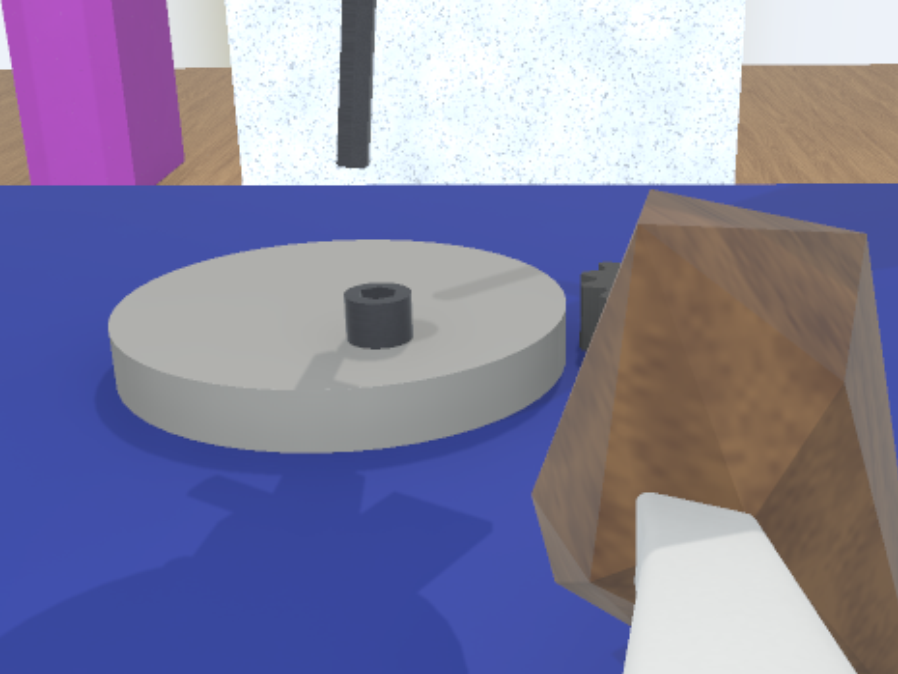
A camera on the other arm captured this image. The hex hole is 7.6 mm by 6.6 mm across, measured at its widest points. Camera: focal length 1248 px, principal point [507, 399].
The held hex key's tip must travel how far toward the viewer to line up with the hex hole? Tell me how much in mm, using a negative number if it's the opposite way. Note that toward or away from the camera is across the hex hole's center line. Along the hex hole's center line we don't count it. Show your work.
Tip at [352, 166], hex hole at [377, 292]
Gap along the axis ≈ 22.0 mm
Pushed straight in, it lands at [359, 276]
Its miss has a component of 17.8 px away from the viewer
Scale that way ≈ 1.58 px/mm
Offset = 17.8 / 1.58 = 11.3 mm
Answer: 11.3
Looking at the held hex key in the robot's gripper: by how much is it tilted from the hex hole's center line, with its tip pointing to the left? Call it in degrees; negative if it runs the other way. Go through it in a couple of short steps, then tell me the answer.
Tip at [352, 166]
20 mm back along its center line: [357, 59]
If it were straight, that would be at [346, 60]
The difference has a component of 10.6 px to the right
At about 5.38 px/mm, that's 10.6 / 5.38 = 2.0 mm
Its top leans asin(2.0 / 20) = 6° that way, so its tip points to the left
Answer: 6
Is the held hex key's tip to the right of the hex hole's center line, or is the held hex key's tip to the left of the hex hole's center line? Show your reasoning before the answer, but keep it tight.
Tip at [352, 166], hex hole at [377, 292]
Gap along the axis ≈ 22.0 mm
Pushed straight in, it lands at [359, 276]
Its miss has a component of 17.1 px to the left
Scale that way ≈ 5.14 px/mm
Offset = 17.1 / 5.14 = 3.3 mm
Answer: left
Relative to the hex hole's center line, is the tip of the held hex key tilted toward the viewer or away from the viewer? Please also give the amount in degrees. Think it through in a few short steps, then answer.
If it were straight, the held hex key would be seen about 77° from end-on
It's seen about 84° from end-on
Its top leans 84 - 77 = 7° away from the viewer, so its tip points toward the viewer
Answer: 7 degrees toward
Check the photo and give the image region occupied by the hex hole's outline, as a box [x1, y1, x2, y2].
[359, 287, 395, 299]
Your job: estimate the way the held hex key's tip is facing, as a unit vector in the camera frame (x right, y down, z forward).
[-0.07, 0.96, 0.28]
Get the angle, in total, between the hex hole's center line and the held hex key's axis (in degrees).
9
